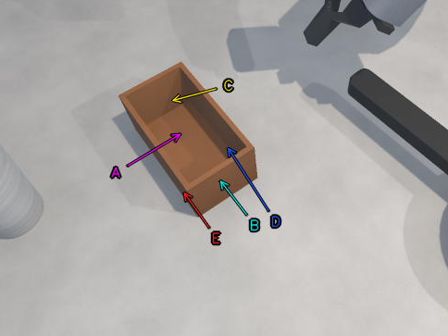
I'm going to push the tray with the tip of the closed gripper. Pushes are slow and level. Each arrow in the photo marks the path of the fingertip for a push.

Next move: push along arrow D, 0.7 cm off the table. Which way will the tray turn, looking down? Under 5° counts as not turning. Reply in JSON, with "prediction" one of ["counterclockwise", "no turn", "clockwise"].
{"prediction": "counterclockwise"}
